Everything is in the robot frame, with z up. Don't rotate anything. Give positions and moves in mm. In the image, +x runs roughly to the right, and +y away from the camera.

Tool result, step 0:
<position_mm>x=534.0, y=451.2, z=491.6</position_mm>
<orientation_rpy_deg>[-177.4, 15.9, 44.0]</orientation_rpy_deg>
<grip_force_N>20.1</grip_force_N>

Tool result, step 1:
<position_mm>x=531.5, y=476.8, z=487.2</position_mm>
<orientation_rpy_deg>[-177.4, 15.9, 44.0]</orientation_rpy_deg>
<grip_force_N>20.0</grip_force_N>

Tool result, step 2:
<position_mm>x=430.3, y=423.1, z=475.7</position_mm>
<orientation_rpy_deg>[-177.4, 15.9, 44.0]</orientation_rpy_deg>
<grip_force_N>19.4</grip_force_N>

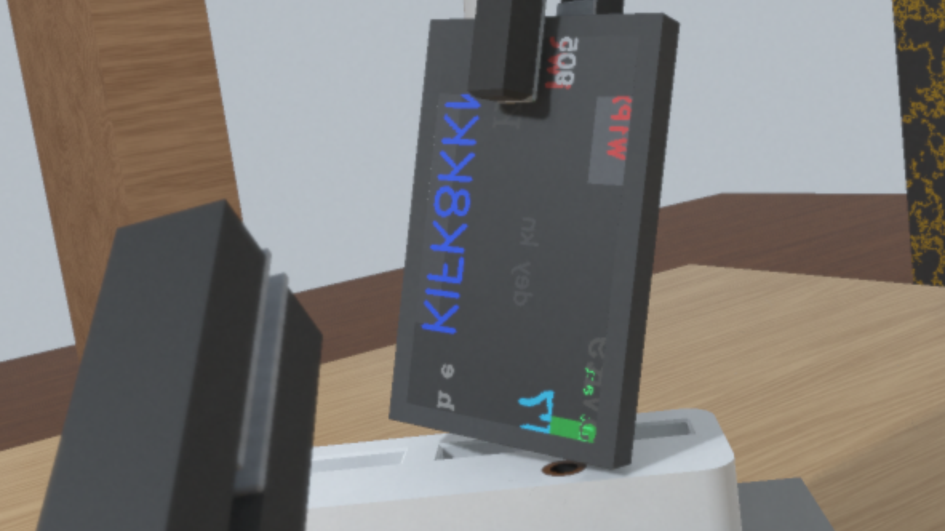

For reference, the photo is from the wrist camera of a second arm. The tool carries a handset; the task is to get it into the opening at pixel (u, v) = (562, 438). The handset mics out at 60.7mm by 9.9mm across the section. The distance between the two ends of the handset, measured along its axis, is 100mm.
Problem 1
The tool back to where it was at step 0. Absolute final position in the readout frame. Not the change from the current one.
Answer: x=534.0, y=451.2, z=491.6
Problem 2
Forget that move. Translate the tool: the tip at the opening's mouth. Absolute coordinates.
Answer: x=443.6, y=435.9, z=470.4
